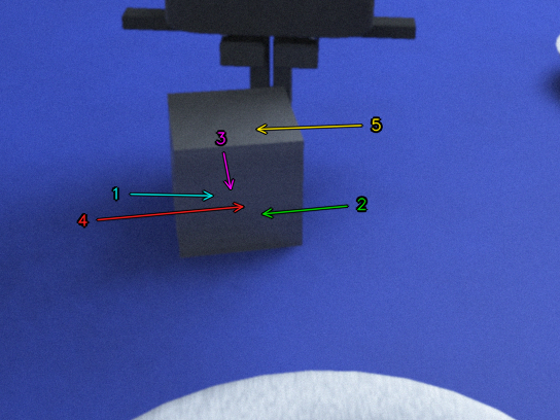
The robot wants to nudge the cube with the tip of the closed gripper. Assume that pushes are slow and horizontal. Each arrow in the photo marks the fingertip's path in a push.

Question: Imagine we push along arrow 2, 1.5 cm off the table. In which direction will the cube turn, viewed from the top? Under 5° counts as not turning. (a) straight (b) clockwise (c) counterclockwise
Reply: b
